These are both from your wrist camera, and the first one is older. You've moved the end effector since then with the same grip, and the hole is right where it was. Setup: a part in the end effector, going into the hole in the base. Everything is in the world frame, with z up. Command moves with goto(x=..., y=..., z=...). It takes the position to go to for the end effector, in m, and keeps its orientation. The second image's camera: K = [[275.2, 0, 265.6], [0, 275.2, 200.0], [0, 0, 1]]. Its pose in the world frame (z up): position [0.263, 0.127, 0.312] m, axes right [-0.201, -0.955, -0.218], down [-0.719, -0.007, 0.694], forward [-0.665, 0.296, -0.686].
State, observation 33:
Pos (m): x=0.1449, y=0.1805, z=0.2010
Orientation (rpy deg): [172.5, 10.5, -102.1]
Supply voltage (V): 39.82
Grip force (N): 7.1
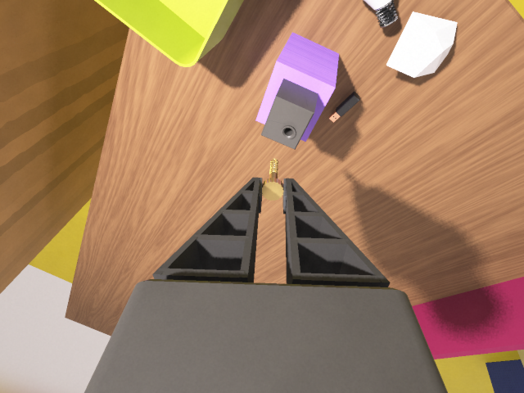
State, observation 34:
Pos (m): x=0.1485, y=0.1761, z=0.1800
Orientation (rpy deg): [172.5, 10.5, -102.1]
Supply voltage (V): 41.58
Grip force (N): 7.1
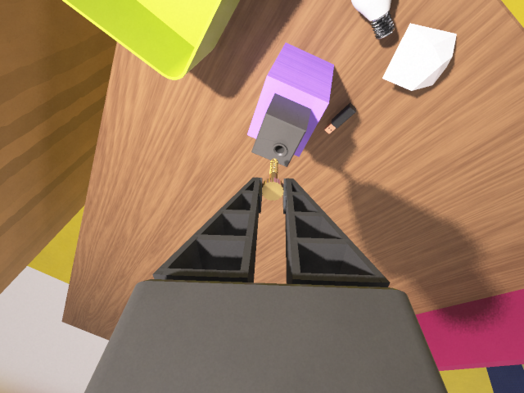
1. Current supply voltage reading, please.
41.58 V

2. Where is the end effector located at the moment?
x=0.1485, y=0.1761, z=0.1800
